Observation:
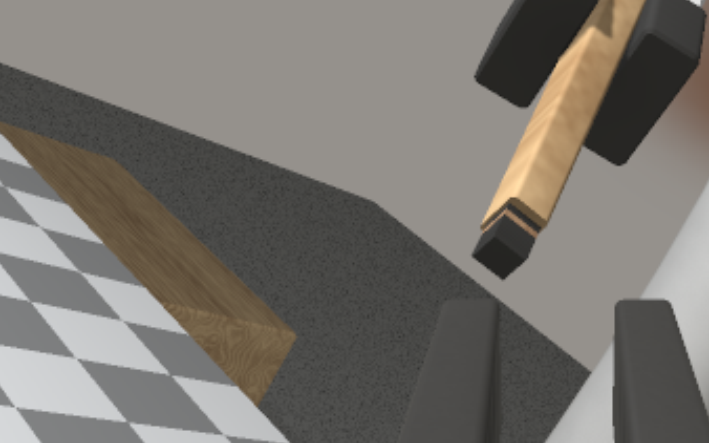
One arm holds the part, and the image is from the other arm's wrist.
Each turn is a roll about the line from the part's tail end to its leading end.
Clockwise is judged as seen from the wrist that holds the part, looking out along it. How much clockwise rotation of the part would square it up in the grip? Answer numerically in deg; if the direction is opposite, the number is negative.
8.8
